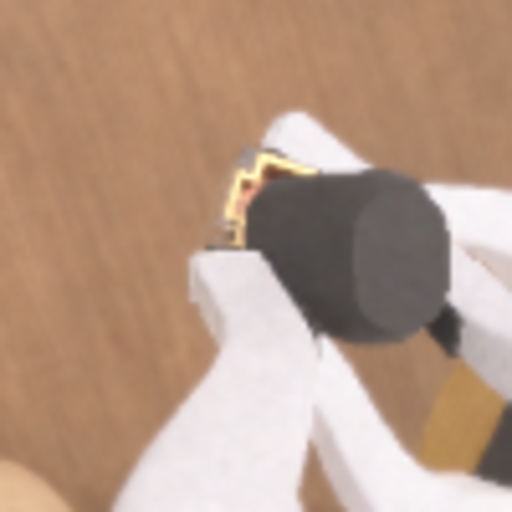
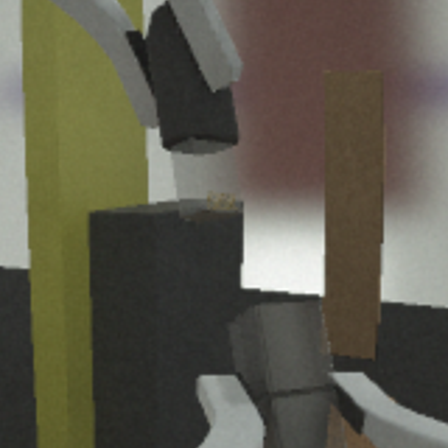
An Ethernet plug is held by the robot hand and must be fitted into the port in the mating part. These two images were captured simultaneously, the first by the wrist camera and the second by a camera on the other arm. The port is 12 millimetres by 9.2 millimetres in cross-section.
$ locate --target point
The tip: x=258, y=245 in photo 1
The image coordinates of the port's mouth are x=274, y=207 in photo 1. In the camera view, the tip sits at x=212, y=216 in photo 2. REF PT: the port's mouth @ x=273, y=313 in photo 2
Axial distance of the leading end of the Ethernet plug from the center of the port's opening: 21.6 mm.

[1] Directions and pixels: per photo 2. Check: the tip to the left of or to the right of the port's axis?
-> left
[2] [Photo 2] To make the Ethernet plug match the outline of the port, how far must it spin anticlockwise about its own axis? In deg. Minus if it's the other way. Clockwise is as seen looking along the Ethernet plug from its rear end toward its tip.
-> -20
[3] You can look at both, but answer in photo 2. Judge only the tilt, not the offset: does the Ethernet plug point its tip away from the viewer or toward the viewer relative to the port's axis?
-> away
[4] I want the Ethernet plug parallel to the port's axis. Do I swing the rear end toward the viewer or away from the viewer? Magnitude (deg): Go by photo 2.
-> 11° away
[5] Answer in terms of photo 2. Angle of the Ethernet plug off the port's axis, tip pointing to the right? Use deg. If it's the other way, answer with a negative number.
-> -3
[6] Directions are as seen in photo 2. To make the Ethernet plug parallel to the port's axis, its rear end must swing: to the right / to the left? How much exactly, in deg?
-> 3° left
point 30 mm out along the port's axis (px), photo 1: x=305, y=183
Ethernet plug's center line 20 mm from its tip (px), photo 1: x=310, y=251
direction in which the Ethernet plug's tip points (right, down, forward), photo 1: [-0.05, 0.04, 1.00]
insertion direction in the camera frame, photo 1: [0.13, 0.14, 0.98]
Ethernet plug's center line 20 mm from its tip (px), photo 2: x=198, y=122
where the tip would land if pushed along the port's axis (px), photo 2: x=231, y=319
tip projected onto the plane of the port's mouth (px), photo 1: x=241, y=255
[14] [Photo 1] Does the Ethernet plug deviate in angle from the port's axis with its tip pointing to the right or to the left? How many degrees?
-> 10° left
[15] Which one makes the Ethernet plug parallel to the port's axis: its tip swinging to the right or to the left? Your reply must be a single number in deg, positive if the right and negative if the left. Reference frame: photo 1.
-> 10
